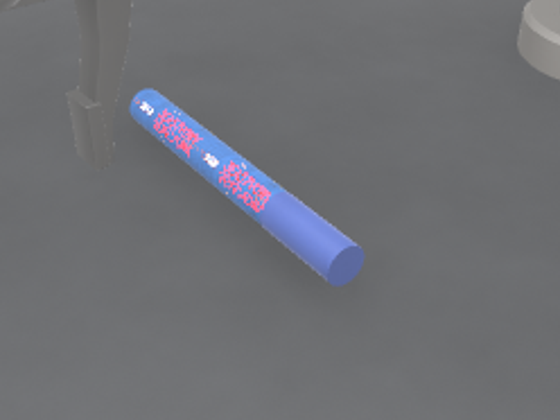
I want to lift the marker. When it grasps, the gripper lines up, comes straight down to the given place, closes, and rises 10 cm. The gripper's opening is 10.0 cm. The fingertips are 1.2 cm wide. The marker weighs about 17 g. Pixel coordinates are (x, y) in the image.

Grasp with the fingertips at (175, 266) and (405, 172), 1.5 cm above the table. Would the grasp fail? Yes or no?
Yes
